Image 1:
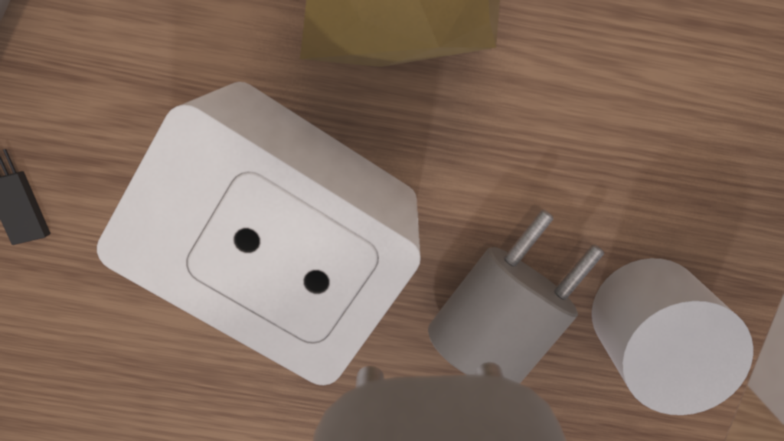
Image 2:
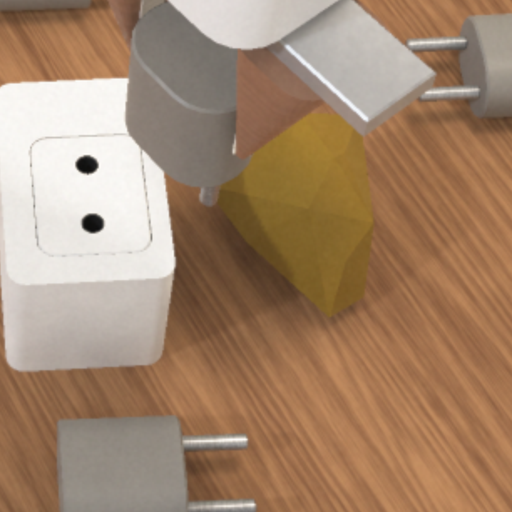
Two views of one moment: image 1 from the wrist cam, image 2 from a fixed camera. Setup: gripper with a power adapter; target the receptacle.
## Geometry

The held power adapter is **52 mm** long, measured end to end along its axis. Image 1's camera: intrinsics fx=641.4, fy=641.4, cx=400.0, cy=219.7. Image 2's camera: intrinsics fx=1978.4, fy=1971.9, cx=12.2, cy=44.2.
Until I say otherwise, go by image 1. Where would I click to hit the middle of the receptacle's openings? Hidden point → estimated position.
(282, 261)
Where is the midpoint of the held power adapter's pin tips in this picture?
(429, 374)
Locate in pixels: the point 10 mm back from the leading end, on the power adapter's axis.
(433, 412)
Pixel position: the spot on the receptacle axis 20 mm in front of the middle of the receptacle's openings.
(264, 297)
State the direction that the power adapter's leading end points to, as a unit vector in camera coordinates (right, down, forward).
[-0.01, -0.33, 0.95]
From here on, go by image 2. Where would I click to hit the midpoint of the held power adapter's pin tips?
(182, 173)
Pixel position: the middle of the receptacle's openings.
(89, 193)
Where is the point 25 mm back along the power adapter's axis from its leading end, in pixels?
(190, 117)
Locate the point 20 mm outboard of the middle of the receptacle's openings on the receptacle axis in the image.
(92, 153)
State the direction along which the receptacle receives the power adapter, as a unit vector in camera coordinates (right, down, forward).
[-0.01, 0.60, 0.80]
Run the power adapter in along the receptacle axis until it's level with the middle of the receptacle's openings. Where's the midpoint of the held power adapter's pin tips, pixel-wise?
(168, 276)
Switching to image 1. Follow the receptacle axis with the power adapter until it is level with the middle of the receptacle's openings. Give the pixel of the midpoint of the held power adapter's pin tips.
(421, 259)
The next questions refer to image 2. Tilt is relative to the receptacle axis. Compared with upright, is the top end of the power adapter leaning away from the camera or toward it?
toward
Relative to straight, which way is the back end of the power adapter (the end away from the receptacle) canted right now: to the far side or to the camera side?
Camera side
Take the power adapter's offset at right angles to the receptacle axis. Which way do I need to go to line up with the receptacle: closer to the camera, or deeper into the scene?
Deeper into the scene.
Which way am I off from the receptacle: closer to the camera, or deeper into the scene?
Closer to the camera.
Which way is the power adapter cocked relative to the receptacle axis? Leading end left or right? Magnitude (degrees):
0°
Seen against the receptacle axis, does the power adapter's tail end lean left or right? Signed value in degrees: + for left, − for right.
0
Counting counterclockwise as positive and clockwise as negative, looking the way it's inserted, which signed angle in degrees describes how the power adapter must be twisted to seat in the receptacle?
-35°
